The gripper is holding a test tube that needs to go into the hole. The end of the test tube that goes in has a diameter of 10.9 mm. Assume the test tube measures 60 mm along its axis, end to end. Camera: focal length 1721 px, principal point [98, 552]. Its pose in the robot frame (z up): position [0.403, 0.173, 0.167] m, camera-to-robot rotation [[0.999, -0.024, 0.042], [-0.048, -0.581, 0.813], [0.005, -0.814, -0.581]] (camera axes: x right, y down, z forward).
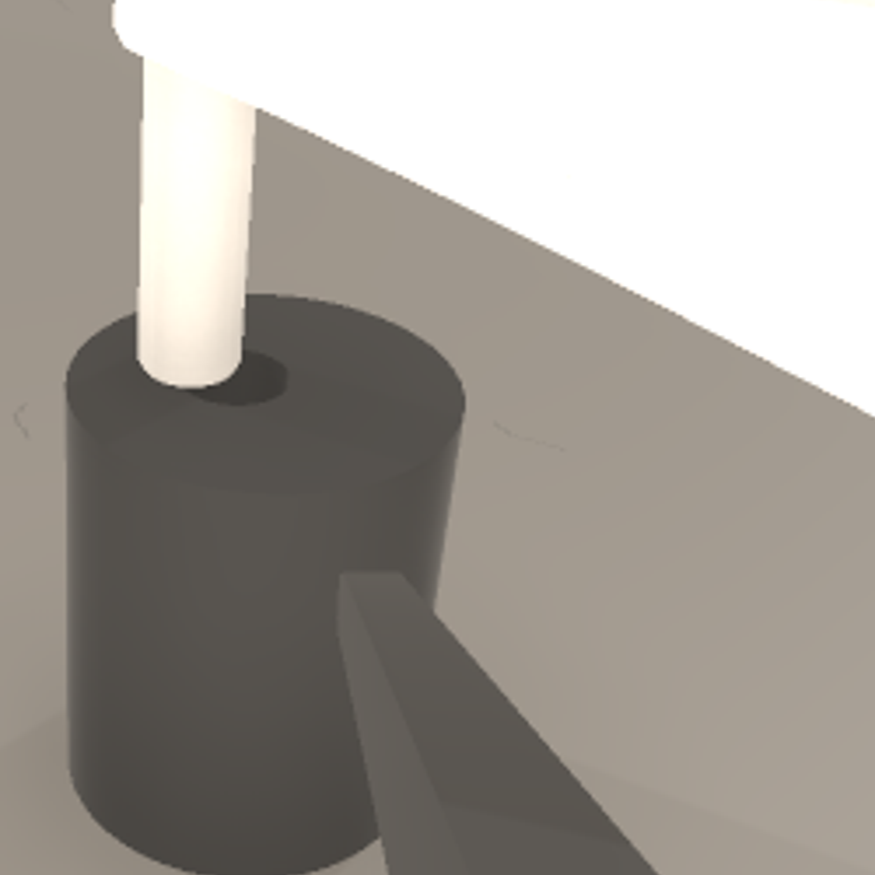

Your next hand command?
Shift the test tube 4.8 mm right and 2.1 mm to the near side. Then slide it straight in.

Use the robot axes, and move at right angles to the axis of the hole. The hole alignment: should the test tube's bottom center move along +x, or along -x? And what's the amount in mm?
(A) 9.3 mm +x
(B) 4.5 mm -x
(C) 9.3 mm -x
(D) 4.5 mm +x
D

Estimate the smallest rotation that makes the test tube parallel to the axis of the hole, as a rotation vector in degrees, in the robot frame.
[0, 0, 0]

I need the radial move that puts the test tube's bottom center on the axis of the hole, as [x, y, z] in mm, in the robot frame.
[4.5, -2.7, 0.0]
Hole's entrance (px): [233, 376]
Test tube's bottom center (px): [188, 363]
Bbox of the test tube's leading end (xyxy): [142, 341, 235, 386]
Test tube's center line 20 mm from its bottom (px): [196, 187]
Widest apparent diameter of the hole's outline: 114 px
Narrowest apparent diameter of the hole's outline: 56 px
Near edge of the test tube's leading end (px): [187, 386]
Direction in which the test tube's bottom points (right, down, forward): [-0.01, 0.81, 0.58]

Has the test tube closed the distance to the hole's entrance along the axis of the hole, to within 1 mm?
Yes
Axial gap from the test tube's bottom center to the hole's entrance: 0.1 mm
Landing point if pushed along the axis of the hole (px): [188, 364]
